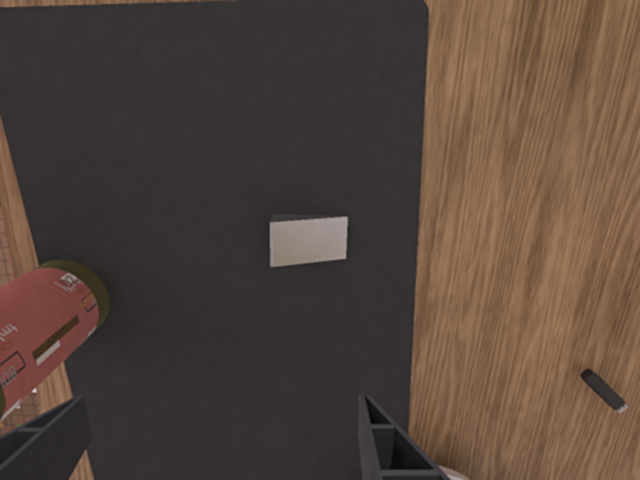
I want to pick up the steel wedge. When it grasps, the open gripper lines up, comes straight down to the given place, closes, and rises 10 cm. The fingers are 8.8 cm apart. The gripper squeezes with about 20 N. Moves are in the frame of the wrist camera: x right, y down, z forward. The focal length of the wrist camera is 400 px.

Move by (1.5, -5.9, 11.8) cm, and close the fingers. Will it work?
No

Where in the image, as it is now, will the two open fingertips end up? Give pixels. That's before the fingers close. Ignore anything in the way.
(223, 237) and (364, 236)

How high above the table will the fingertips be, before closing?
2.0 cm

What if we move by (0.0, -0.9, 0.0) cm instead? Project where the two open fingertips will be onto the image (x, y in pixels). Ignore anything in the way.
(87, 390) and (358, 388)

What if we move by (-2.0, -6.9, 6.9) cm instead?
(128, 217) and (305, 216)

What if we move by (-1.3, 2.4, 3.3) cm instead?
(101, 441) and (318, 439)

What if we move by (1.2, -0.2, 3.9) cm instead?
(169, 370) and (377, 368)

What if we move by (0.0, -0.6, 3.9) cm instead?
(141, 362) and (349, 360)

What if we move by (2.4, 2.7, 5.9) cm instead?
(211, 418) and (398, 417)

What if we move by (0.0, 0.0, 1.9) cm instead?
(117, 394) and (353, 392)

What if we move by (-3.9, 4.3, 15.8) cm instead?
(161, 379) and (283, 378)
